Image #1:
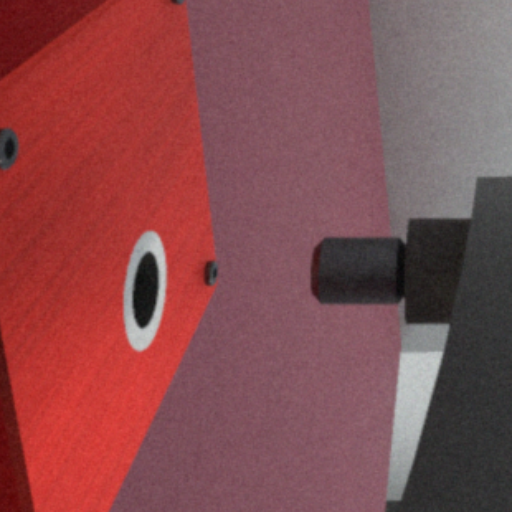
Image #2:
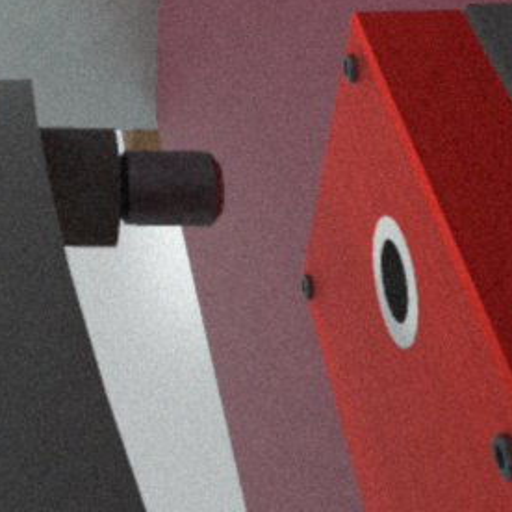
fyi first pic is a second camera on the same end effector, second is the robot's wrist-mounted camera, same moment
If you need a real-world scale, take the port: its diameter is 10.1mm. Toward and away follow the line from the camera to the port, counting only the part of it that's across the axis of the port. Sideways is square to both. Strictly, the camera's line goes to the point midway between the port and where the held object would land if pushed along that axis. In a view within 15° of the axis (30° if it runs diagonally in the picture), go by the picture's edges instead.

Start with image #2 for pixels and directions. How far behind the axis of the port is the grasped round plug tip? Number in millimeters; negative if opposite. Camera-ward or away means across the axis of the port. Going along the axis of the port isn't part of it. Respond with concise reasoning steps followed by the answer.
Image #2: leading end at (219, 188), port at (394, 280)
Image #1: leading end at (314, 270), port at (145, 289)
Let g be the gap along the axis, d the offset away from image #2's camera, and s the offset downward in image #2
s ≈ -11.8 mm
In image #2 it looks 20.5 mm out along the axis: 0.95 g + 0.3 d + 0.01 s = 20.5
In image #1 it looks -2.2 mm across the axis (down is positive): -1.0 d - 0.08 s = -2.2
Solving: g = 20.7 mm, d = 3.1 mm
Answer: 3.1

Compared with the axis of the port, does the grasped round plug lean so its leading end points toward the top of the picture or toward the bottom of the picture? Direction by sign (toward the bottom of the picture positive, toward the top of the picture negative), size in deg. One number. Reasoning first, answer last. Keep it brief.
Leading end at (219, 188)
20 mm back along its center line: (69, 186)
If it were straight, that would be at (69, 192)
The difference has a component of 5.9 px toward the top of the picture
At about 7.85 px/mm, that's 5.9 / 7.85 = 0.8 mm
Its tail end leans asin(0.8 / 20) = 2° that way, so its leading end points toward the bottom of the picture
Answer: 2

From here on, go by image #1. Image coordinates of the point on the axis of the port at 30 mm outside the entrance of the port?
(364, 284)

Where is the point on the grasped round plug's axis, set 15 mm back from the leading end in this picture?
(414, 270)

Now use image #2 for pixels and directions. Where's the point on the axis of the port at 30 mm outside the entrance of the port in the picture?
(158, 286)

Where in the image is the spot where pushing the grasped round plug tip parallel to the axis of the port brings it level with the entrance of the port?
(373, 184)

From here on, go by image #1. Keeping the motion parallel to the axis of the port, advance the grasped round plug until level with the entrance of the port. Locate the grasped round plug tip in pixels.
(176, 273)

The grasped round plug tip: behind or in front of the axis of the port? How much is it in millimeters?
Behind, 12.0 mm

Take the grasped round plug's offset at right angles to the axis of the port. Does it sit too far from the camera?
Yes.

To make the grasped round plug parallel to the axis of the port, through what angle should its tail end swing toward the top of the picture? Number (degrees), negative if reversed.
1
